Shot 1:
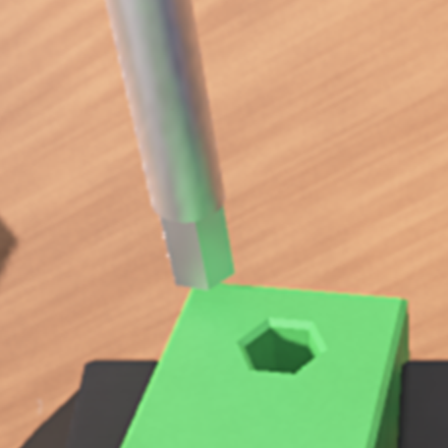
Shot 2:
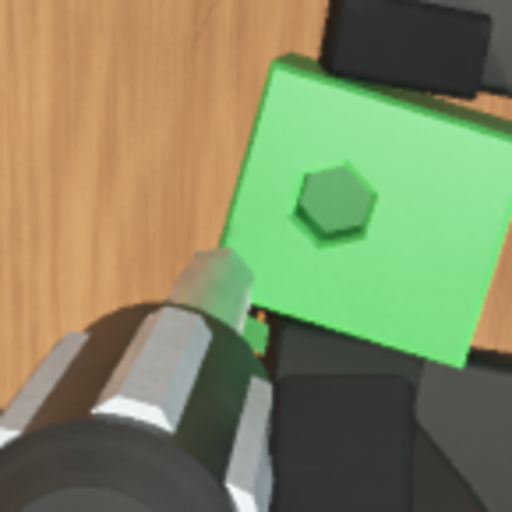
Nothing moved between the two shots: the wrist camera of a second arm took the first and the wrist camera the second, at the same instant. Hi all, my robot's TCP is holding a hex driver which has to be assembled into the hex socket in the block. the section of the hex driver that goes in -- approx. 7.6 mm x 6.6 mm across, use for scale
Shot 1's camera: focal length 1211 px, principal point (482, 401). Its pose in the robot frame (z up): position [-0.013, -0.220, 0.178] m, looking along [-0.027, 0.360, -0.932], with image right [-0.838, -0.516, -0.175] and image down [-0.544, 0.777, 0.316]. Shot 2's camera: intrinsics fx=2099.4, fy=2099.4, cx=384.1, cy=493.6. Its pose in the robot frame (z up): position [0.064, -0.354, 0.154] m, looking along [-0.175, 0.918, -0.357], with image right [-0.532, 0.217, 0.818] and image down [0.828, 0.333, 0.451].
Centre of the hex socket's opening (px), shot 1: (281, 345)
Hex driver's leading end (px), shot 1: (203, 271)
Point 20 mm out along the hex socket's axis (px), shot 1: (261, 188)
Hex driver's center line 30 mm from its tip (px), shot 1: (154, 27)
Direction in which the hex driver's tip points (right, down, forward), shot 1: [-0.02, 0.68, 0.73]
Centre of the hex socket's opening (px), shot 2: (332, 204)
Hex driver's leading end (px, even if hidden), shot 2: (219, 280)
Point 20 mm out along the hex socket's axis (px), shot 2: (318, 227)
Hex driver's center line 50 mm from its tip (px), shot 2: (177, 376)
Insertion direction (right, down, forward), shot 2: [0.04, -0.24, 0.97]
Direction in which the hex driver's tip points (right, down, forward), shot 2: [-0.01, -0.25, 0.97]
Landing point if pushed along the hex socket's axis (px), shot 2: (221, 277)
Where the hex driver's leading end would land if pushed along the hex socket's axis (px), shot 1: (205, 285)

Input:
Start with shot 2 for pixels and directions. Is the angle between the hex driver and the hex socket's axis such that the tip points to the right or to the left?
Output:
Left

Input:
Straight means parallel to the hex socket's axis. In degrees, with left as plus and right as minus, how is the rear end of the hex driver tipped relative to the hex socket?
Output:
-2.9°

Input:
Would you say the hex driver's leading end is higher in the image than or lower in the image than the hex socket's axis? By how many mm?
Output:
Lower, 8 mm

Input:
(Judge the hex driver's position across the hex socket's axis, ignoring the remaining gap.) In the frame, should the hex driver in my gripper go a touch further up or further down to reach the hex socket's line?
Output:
up

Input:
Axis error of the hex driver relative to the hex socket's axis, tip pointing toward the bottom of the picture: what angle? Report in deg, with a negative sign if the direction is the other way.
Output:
-0.7

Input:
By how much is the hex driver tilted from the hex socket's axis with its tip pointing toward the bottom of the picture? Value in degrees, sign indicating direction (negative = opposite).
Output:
-0.7

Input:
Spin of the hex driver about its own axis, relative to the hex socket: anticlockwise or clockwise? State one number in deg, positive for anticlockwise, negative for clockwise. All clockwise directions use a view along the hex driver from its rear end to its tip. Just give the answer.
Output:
-5.5

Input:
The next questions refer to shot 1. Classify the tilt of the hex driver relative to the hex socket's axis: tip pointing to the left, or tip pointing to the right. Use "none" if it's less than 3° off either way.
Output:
none
